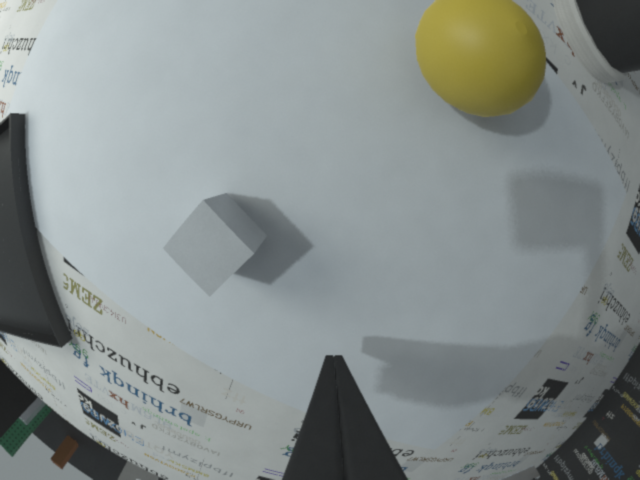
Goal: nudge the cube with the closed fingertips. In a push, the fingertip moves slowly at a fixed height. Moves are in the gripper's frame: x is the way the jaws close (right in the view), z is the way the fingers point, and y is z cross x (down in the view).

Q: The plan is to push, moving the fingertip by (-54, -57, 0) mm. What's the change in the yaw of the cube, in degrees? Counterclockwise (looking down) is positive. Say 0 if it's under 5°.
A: 0
